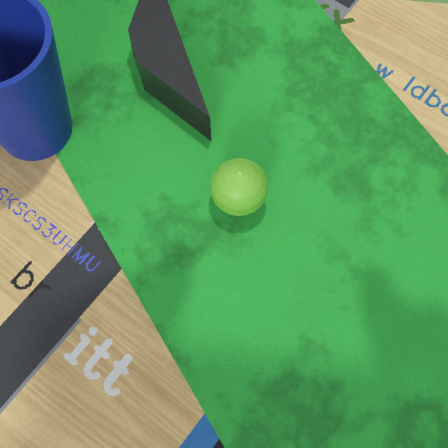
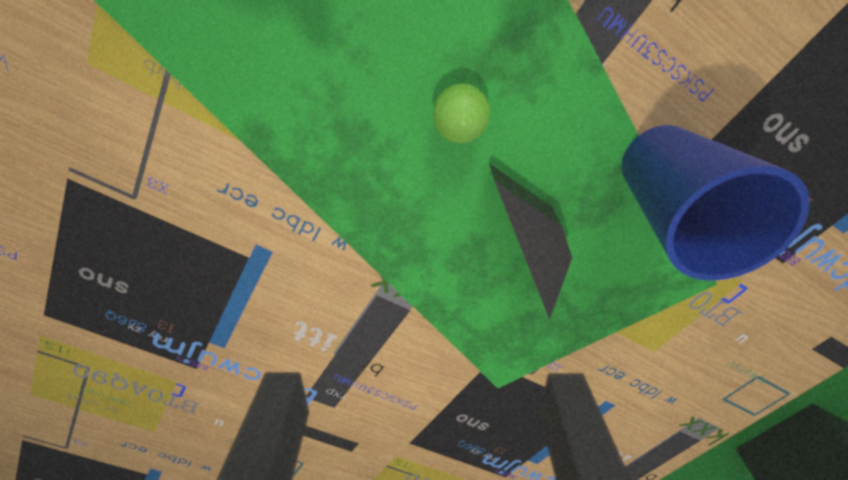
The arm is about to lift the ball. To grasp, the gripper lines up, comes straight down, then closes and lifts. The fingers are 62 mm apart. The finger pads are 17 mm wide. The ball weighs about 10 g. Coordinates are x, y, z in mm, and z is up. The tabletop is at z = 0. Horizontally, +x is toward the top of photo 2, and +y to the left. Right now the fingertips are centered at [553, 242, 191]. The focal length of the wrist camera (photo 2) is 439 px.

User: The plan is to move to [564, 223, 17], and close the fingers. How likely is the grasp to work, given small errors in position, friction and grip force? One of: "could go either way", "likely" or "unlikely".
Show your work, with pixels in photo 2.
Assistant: Open fingertips: [404, 129] and [511, 129]
Their height above the table: 17 mm
Way in: clear.
The fingers overlap it by 15 mm from their tips.
Width at the pads: 32 mm
Once gripped, the pads press on it about 15° from head-on.
Weight: about 10 g
Center of mass: [461, 113], 8 mm horizontally from the middle of where it's gripped
The pads can hold that.
Answer: likely

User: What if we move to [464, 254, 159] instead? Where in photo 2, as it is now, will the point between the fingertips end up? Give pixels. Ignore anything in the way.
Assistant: [396, 464]

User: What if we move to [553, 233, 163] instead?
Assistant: [453, 317]

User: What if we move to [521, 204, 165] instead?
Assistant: [532, 389]

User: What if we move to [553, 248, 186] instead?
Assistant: [404, 378]

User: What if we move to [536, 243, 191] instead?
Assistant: [423, 431]

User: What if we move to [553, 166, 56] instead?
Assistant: [572, 176]
